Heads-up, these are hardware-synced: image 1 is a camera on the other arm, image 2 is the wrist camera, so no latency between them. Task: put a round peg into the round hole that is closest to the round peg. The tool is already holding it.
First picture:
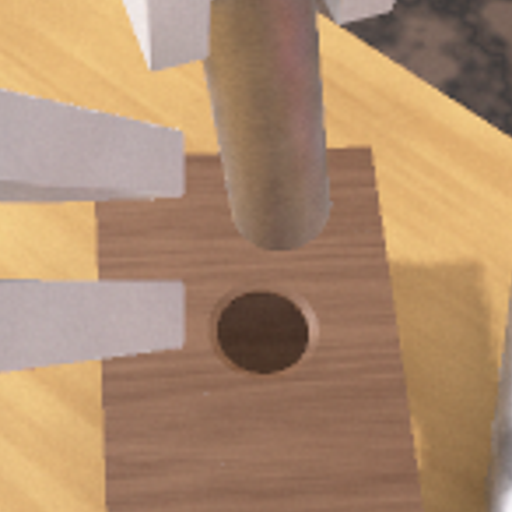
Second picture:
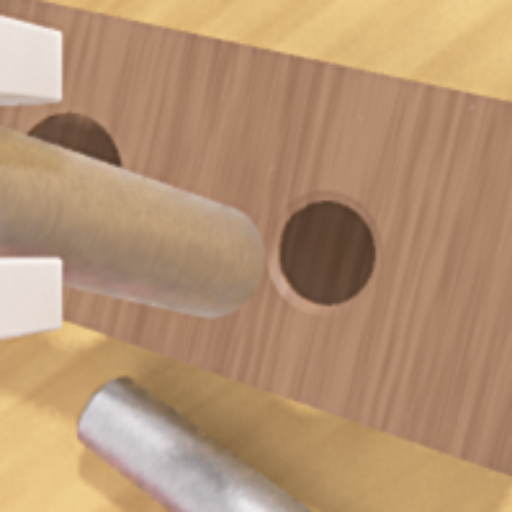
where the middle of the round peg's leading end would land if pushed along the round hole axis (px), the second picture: [330, 258]

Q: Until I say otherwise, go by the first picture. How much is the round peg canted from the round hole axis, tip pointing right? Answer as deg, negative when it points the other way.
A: 7.5

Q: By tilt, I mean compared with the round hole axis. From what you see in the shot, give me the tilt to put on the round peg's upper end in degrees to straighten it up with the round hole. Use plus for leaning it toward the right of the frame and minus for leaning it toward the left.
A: 7.5°
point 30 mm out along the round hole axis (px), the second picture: [234, 255]

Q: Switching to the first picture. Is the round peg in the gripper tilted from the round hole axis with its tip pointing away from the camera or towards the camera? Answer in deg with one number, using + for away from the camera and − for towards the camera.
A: 4.1

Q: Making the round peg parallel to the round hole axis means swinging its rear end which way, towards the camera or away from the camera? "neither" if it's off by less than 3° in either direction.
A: away
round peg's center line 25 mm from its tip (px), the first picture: [269, 124]
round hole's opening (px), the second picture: [323, 253]
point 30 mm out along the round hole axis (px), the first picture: [275, 241]
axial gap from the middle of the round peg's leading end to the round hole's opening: 37 mm
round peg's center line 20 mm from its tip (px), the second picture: [144, 241]
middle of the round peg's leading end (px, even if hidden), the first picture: [281, 211]
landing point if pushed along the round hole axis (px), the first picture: [265, 323]
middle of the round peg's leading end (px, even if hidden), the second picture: [219, 262]
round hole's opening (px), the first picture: [263, 329]
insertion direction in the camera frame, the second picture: [0.56, 0.00, 0.83]

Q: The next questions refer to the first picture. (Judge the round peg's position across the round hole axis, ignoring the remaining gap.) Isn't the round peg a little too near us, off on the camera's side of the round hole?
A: No
